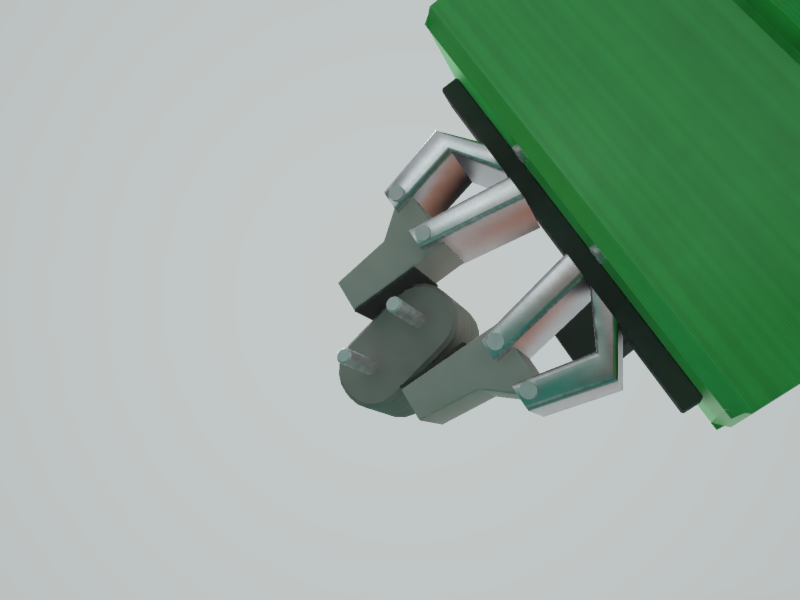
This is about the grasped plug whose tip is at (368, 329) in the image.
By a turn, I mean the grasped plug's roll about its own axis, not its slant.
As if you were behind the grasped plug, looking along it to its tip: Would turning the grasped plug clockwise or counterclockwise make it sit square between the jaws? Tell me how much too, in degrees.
counterclockwise, 11°

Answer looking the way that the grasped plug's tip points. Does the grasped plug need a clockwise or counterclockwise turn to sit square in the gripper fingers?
counterclockwise

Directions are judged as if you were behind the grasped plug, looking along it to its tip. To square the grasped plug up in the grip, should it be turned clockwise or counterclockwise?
counterclockwise

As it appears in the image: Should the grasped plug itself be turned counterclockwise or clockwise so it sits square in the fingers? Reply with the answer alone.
clockwise
